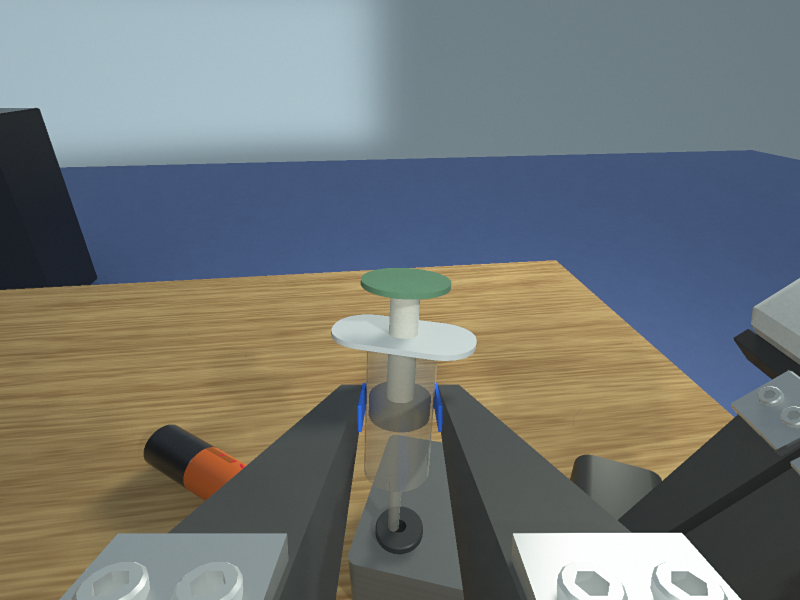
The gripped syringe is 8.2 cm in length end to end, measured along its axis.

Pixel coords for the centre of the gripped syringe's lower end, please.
(393, 527)
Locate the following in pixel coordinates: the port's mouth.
(399, 526)
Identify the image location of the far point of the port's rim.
(399, 519)
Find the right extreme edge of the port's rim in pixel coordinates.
(406, 526)
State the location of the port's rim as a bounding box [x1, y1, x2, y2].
[392, 519, 406, 532]
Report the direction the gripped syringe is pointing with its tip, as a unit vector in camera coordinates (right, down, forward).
[-0.05, 0.95, 0.32]
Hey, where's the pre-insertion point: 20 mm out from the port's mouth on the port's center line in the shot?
(399, 482)
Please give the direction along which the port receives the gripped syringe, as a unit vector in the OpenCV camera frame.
[0.00, 0.89, 0.46]
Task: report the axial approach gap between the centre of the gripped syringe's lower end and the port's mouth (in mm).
0.8
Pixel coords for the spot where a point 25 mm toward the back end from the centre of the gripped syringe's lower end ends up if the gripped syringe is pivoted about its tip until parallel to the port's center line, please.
(392, 471)
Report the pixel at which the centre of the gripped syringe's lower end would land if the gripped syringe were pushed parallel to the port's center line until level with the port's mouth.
(393, 528)
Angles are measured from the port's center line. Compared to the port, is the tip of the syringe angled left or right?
Left.
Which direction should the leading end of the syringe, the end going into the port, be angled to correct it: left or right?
right
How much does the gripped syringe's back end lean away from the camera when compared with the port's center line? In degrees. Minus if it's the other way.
8.8
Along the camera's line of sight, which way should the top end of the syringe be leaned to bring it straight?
Toward the camera
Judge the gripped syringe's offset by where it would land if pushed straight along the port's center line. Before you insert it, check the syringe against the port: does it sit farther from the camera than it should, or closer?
Closer
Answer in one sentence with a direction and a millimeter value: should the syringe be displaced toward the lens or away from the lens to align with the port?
It should be displaced 0.9 mm away from the lens.
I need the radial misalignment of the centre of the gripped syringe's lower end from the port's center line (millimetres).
2.1
